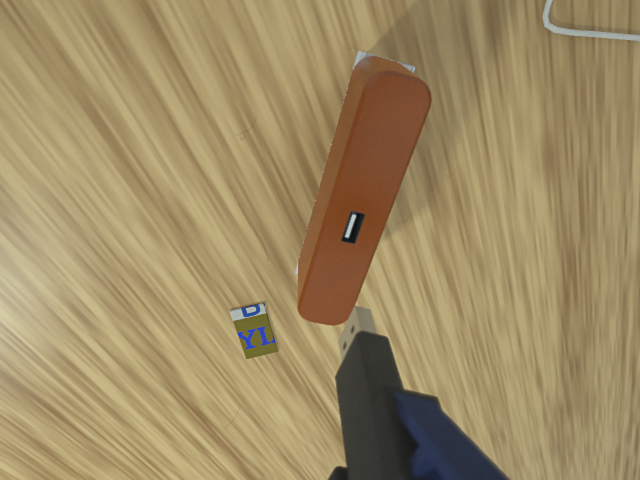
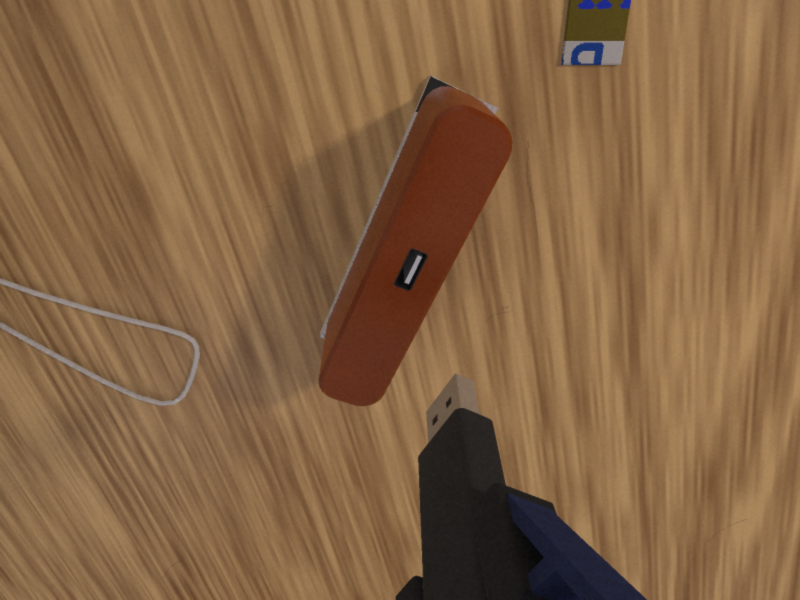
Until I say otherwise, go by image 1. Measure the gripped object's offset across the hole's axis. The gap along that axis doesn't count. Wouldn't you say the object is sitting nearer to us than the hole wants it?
Yes

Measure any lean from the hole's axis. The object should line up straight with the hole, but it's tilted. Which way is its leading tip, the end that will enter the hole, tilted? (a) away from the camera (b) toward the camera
a

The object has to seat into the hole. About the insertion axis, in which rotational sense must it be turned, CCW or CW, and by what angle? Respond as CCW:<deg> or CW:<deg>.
CCW:5

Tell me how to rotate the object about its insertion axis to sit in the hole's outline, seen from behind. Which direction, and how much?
Counterclockwise, 5 degrees

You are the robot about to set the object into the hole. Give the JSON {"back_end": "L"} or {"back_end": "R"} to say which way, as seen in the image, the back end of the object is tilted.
{"back_end": "R"}

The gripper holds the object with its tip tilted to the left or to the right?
The tip is tilted to the left.

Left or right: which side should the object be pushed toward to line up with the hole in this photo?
right
